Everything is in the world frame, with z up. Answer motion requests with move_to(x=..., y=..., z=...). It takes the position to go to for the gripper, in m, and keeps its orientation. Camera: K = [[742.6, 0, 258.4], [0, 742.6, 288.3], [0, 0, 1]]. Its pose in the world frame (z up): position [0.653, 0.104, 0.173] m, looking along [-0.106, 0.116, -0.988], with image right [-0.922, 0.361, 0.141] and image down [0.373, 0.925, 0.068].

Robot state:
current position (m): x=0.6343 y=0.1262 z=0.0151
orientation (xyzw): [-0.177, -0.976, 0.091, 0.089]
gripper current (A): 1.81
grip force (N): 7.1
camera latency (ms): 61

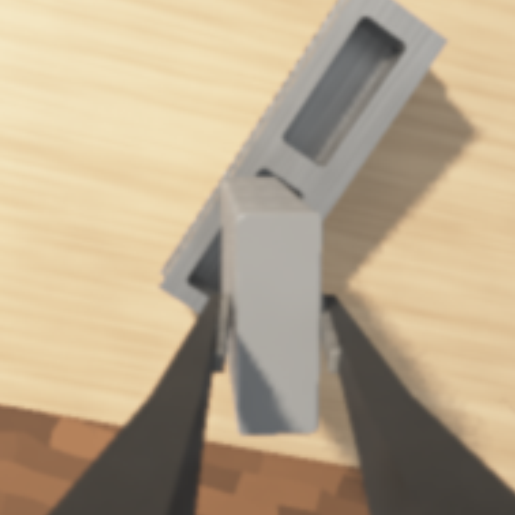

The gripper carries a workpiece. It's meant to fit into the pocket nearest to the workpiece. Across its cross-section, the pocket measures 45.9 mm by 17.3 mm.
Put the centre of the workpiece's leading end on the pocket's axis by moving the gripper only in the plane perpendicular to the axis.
move_to(x=0.6355, y=0.1259, z=0.0149)
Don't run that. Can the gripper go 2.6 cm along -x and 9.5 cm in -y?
move_to(x=0.6083, y=0.0312, z=0.0151)
